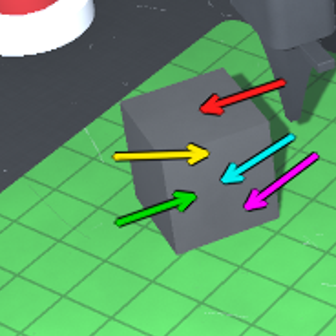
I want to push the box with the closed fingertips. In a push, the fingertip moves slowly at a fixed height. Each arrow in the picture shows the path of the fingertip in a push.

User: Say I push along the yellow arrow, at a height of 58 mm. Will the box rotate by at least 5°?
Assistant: Yes.
